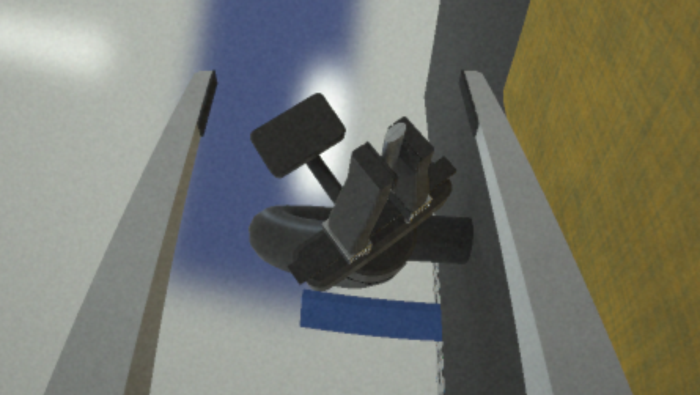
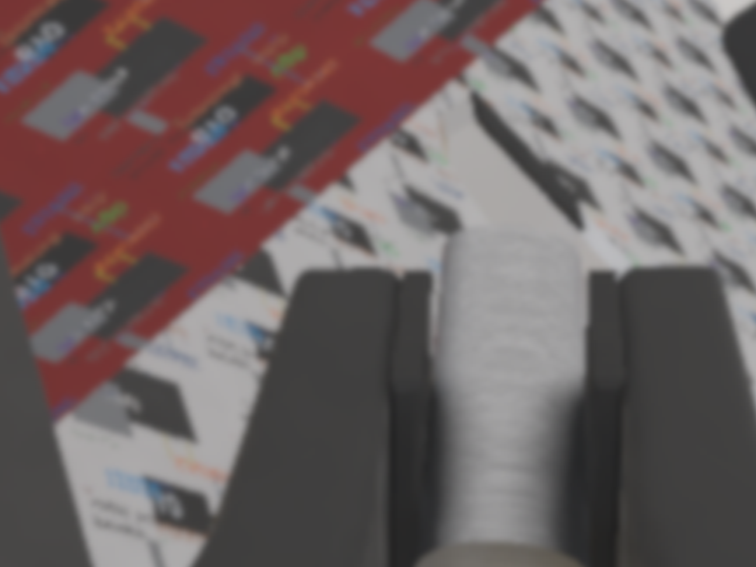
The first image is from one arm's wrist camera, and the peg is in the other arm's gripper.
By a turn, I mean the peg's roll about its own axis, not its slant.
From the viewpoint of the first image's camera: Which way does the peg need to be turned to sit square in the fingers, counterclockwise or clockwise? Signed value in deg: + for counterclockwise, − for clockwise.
-7
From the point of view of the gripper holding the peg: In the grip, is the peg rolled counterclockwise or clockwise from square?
Clockwise
